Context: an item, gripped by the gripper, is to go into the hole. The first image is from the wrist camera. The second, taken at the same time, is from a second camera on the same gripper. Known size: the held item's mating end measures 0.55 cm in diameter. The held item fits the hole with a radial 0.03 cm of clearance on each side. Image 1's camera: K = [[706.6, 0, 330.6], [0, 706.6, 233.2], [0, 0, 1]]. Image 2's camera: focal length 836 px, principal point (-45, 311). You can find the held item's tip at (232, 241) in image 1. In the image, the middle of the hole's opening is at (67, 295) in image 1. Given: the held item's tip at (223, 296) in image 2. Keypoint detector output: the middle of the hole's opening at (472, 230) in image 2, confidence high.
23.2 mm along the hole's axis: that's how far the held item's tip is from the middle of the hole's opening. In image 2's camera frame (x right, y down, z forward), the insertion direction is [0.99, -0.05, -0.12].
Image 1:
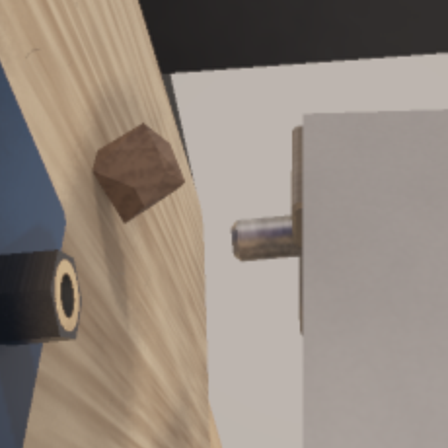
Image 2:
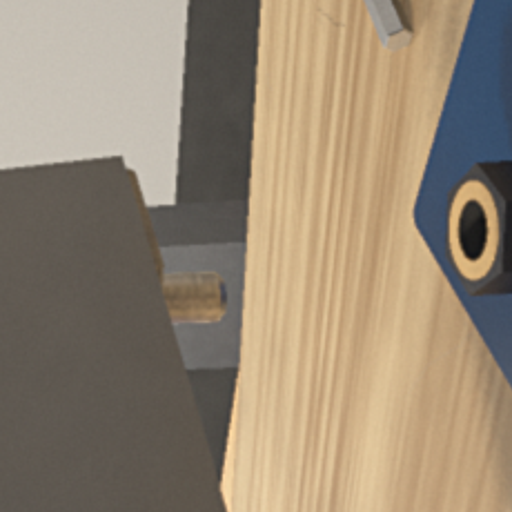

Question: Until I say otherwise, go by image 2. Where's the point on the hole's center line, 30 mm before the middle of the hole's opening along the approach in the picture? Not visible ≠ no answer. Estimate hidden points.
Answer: (162, 248)
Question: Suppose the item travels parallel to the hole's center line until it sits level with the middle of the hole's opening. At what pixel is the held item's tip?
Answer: (450, 285)
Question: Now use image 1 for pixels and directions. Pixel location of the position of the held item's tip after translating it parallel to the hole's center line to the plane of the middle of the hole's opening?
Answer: (50, 257)
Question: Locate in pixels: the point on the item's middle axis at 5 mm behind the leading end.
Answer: (271, 238)
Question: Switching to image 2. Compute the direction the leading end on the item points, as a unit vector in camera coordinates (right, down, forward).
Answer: [0.99, -0.04, -0.12]
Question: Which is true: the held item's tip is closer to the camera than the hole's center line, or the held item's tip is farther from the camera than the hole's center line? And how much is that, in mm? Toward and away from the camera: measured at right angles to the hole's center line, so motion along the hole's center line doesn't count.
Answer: Farther, 5 mm
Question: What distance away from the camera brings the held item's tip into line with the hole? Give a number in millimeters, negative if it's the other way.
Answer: -5
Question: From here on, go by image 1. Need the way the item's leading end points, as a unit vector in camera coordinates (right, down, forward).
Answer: [-0.99, 0.09, -0.07]
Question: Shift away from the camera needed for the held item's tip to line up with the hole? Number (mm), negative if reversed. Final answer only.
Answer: 5
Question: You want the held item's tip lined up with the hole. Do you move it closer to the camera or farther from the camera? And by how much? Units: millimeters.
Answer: Farther, 5 mm
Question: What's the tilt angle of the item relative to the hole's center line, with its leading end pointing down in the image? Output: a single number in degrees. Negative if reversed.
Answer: 0
